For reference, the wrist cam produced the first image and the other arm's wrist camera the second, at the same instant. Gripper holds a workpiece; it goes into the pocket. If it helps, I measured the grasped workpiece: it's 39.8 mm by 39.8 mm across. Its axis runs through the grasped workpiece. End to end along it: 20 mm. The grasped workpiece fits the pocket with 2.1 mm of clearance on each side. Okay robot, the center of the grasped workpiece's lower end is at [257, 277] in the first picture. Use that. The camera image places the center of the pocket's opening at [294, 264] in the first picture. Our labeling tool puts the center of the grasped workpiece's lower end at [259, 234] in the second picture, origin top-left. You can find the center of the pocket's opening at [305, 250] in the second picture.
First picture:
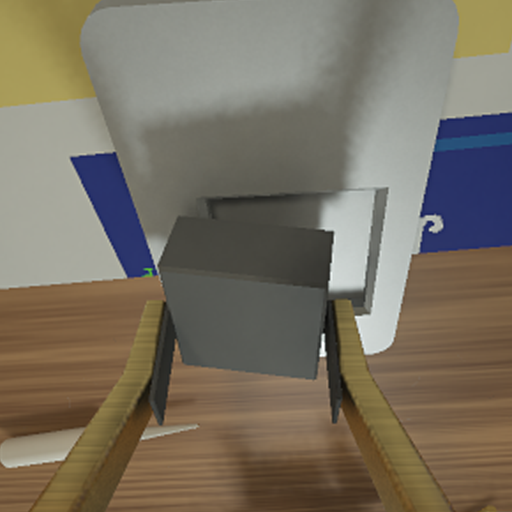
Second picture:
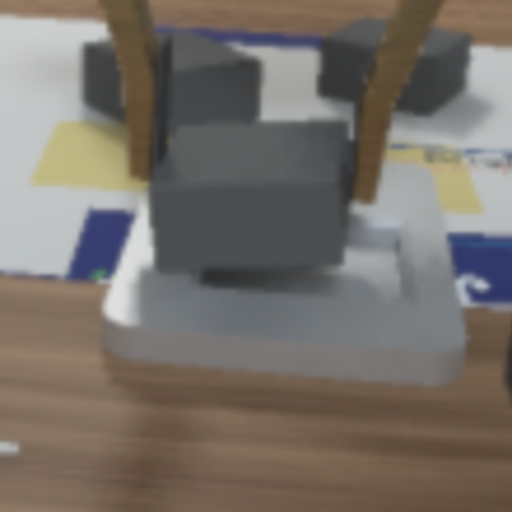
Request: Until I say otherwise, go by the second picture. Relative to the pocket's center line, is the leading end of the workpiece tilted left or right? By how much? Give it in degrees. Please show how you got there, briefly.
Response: Leading end at [259, 234]
20 mm back along its center line: [252, 149]
If it were straight, that would be at [266, 149]
The difference has a component of 13.9 px left
At about 4.59 px/mm, that's 13.9 / 4.59 = 3.0 mm
Its rear end leans asin(3.0 / 20) = 9° that way, so its leading end points right
So: right, 9°

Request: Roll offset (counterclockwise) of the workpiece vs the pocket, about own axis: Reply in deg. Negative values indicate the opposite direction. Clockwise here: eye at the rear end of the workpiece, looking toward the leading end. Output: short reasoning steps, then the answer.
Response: Across its leading end, its midline runs from [175, 236] to [344, 231]
Matched to the pocket, that would run from [175, 239] to [344, 229]
So it's rolled about 4° clockwise
So: -4

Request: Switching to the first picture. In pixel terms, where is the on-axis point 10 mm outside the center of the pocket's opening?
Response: [296, 289]

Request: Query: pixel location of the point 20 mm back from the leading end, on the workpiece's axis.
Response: [245, 331]

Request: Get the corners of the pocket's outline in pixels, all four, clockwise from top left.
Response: [204, 203], [379, 194], [365, 311], [228, 318]

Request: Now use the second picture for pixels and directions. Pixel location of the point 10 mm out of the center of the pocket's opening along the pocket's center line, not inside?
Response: [309, 208]

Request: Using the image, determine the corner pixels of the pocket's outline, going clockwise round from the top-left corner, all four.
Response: [215, 206], [398, 221], [408, 299], [199, 282]

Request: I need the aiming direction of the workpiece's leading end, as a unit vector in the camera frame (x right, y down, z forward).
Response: [0.12, 0.95, 0.27]

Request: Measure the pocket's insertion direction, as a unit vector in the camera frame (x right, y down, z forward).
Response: [-0.03, 0.96, 0.29]

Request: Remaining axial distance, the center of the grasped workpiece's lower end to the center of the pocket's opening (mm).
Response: 3.3 mm

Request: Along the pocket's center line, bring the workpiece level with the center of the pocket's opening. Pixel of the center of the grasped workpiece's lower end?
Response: [258, 248]

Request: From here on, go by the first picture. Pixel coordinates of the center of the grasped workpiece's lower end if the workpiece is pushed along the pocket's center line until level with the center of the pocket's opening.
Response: [258, 268]

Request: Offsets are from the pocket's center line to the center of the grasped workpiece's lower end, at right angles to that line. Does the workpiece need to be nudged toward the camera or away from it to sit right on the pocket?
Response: Toward it

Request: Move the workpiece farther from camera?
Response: No
